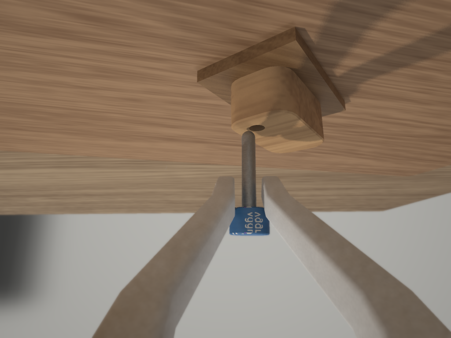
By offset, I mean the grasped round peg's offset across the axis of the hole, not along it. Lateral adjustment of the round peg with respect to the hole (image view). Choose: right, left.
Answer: Right
